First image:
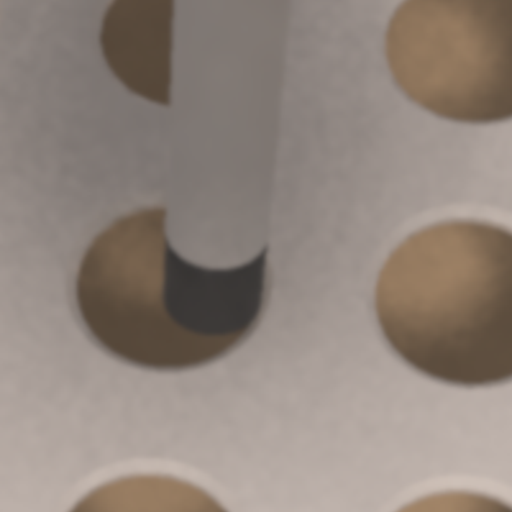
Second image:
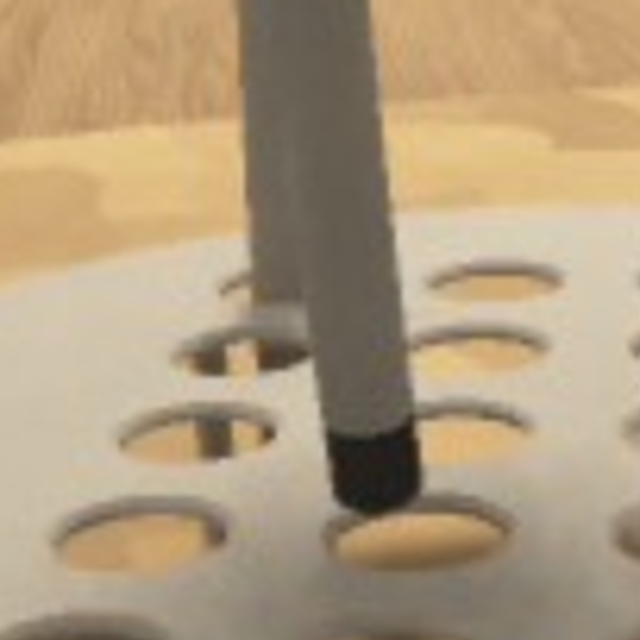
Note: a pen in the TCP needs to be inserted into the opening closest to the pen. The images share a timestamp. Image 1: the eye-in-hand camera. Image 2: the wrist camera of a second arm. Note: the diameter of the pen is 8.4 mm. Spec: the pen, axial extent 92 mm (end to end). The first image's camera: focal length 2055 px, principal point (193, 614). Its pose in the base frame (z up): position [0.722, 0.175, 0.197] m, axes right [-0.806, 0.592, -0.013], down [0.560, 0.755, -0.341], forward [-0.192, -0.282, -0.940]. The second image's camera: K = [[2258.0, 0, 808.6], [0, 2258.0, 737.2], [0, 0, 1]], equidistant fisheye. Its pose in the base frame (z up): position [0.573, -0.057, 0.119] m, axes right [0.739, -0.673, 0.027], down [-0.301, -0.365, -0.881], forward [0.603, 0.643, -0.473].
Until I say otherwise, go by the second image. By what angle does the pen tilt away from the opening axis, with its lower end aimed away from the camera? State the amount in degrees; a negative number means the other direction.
12

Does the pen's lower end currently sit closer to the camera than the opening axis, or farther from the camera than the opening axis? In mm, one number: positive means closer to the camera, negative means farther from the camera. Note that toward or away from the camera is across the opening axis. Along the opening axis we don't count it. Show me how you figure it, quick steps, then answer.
The second image: lower end at (379, 494), opening at (419, 530)
The first image: lower end at (211, 305), opening at (168, 278)
Let g be the gap along the axis, d the offset away from the second image's camera, and s the offset to the right in the second image
s ≈ -3.4 mm
In the second image it looks 3.4 mm out along the axis: 0.92 g + 0.39 d = 3.4
In the first image it looks -2.4 mm out along the axis: 0.49 g - 0.87 d - 0.03 s = -2.4
Solving: g = 2.0 mm, d = 4.0 mm
Answer: -4.0

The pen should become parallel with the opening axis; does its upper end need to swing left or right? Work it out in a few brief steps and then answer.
Lower end at (379, 494)
30 mm back along its center line: (340, 202)
If it were straight, that would be at (364, 173)
The difference has a component of 24.1 px left
At about 11.75 px/mm, that's 24.1 / 11.75 = 2.1 mm
Its upper end leans asin(2.1 / 30) = 4° that way, so its lower end points right
Answer: Right

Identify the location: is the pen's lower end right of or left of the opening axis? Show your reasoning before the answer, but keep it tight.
Lower end at (379, 494), opening at (419, 530)
Gap along the axis ≈ 2.0 mm
Pushed straight in, it lands at (380, 515)
Its miss has a component of 37.8 px left
Scale that way ≈ 11.01 px/mm
Offset = 37.8 / 11.01 = 3.4 mm
Answer: Left
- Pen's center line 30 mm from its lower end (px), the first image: (230, 29)
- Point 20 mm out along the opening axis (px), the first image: (162, 150)
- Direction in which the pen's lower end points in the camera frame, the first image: [-0.04, 0.54, 0.84]
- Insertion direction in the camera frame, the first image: [0.01, 0.34, 0.94]
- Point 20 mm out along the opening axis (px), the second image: (409, 317)
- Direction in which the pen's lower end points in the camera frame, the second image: [0.00, 0.75, 0.66]
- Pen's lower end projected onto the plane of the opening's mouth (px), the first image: (212, 316)
